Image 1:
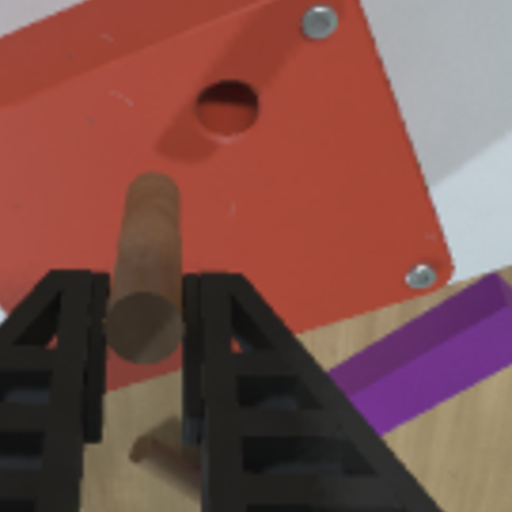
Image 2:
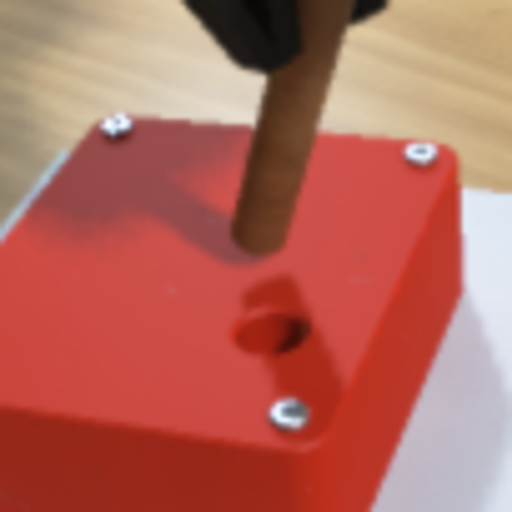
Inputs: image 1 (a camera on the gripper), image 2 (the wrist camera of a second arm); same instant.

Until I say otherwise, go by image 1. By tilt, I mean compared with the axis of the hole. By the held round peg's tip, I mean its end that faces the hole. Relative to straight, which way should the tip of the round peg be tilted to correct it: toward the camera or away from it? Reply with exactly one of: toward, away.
toward
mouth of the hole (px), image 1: (228,112)
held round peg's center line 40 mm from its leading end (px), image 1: (146,297)
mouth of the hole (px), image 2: (270,330)
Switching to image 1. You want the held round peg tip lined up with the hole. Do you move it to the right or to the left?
right
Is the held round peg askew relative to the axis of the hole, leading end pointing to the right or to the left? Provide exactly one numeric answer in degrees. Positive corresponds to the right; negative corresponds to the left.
-1
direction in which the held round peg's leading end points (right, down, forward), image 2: [-0.20, 0.59, 0.79]
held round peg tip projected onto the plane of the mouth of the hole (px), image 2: (262,260)
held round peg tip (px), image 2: (258,234)
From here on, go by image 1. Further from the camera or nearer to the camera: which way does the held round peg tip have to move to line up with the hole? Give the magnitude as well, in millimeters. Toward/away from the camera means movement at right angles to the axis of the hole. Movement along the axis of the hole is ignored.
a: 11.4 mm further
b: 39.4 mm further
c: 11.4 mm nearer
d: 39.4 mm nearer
c
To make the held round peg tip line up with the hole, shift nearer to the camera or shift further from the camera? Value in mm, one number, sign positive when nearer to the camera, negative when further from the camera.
+11.4
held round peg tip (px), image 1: (152,197)
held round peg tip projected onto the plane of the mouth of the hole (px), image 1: (153,179)
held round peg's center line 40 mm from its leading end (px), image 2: (314,22)
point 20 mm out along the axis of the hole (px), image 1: (235,197)
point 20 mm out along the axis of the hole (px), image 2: (252,204)
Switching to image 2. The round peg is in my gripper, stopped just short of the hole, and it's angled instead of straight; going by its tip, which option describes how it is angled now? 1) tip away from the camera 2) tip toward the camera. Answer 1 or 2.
1
